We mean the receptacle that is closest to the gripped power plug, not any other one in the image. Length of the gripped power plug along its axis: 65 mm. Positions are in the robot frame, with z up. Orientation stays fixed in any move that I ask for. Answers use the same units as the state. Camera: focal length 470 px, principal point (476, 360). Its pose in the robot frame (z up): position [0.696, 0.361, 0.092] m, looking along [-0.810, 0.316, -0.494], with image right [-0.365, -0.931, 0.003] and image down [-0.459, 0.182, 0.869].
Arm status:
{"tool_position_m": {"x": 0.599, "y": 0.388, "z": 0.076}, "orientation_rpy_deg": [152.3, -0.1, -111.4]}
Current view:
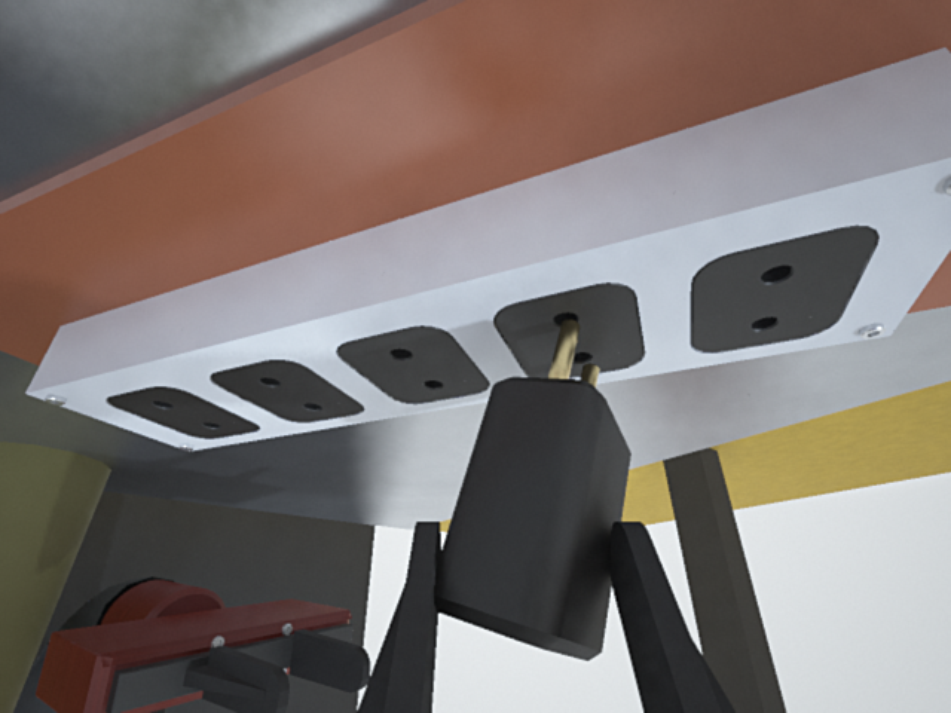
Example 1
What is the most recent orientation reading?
[152.3, -0.1, -111.4]

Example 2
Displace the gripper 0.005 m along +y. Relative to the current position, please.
{"x": 0.000, "y": 0.005, "z": 0.000}

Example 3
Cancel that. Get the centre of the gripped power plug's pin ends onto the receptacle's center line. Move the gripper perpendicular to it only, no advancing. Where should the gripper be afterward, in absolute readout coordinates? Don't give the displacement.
{"x": 0.600, "y": 0.390, "z": 0.076}
